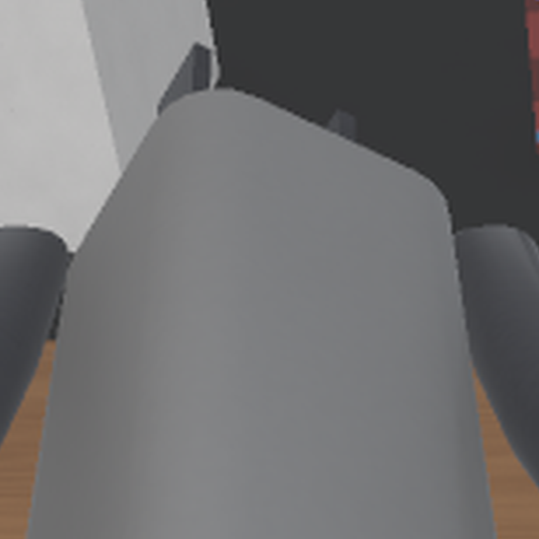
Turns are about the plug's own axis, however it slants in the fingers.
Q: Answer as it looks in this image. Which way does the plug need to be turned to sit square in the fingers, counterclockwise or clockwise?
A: Counterclockwise
